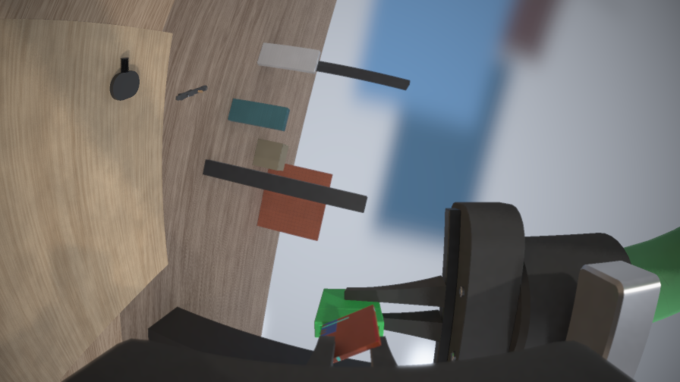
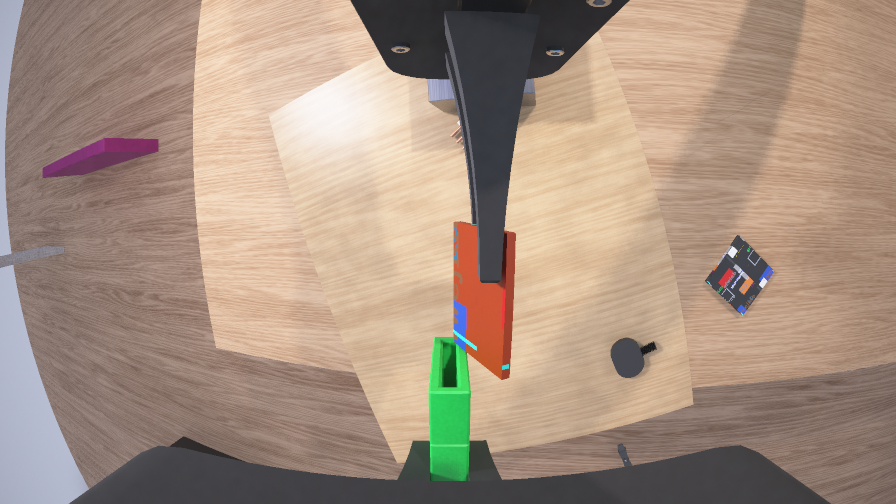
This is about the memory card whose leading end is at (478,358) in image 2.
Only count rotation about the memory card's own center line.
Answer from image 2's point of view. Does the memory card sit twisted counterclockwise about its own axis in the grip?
yes
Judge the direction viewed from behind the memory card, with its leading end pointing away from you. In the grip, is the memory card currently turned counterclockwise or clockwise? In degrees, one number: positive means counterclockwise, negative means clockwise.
25.1
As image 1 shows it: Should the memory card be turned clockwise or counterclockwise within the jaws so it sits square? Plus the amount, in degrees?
clockwise, 25.1°
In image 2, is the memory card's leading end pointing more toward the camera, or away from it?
away
